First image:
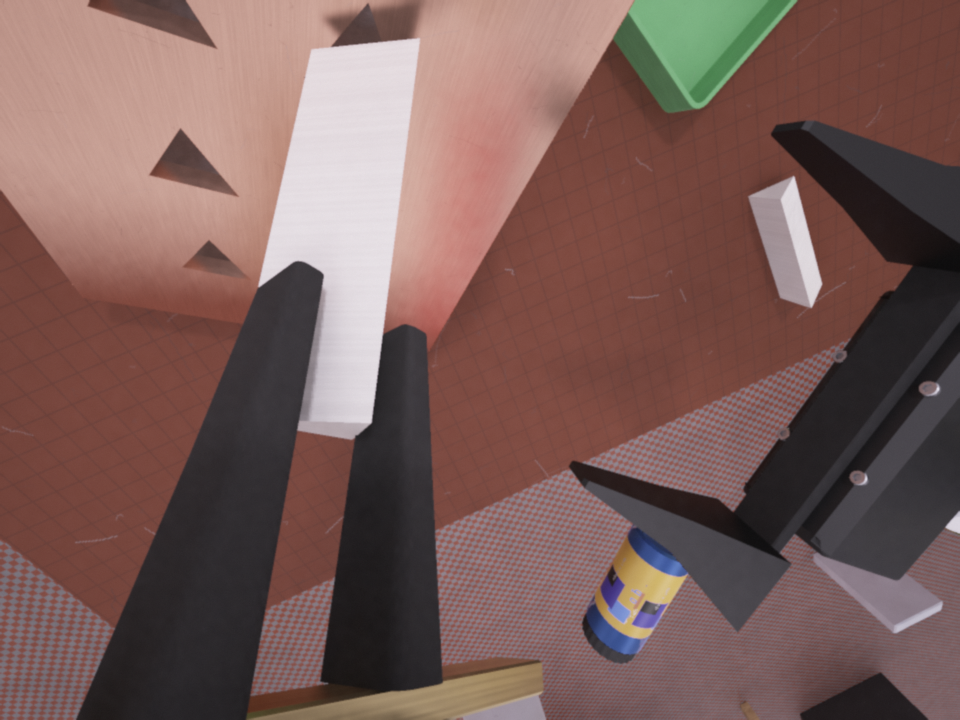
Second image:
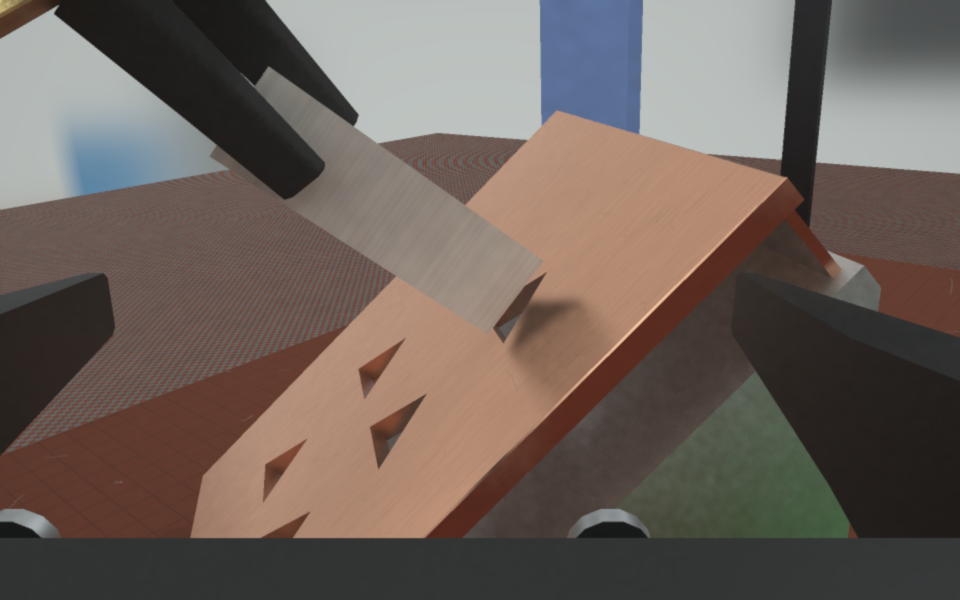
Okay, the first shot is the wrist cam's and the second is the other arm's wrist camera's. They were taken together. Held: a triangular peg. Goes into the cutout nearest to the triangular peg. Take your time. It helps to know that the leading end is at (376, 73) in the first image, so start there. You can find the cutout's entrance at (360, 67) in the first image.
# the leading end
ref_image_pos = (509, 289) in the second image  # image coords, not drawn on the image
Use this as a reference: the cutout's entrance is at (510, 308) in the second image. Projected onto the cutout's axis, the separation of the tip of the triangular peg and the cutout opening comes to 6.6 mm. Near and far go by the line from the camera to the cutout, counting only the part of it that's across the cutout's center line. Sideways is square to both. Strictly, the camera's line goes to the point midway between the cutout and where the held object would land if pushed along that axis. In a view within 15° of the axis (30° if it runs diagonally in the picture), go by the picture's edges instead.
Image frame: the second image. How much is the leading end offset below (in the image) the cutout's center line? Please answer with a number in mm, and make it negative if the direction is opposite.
-3.9
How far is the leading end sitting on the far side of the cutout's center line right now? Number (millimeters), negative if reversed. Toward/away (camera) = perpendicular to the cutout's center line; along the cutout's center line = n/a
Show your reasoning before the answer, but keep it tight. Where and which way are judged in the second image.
The second image: leading end at (509, 289), cutout at (510, 308)
The first image: leading end at (376, 73), cutout at (360, 67)
Let g be the gap along the axis, d the offset away from the second image's camera, and s the offset downward in the second image
s ≈ -3.9 mm
In the second image it looks 4.2 mm out along the axis: 0.91 g + 0.41 d = 4.2
In the first image it looks 3.9 mm across the axis (right is positive): -0.99 d + 0.11 s = 3.9
Solving: g = 6.6 mm, d = -4.4 mm
So: -4.4
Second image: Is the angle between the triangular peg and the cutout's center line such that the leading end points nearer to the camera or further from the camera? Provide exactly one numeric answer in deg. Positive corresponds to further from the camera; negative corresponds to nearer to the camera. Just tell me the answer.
0
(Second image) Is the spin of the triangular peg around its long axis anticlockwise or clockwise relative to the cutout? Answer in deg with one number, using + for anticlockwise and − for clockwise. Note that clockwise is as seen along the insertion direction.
-32
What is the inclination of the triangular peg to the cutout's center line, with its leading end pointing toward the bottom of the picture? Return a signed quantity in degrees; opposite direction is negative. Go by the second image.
-9
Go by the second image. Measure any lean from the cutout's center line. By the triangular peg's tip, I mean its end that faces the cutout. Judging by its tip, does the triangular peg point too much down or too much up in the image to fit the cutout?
up
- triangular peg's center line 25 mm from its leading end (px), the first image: (363, 156)
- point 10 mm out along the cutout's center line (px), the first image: (355, 92)
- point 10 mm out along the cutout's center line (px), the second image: (487, 287)
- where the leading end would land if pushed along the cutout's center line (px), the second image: (524, 303)
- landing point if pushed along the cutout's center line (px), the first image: (379, 57)
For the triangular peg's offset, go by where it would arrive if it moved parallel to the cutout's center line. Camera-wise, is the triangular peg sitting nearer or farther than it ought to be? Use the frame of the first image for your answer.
nearer
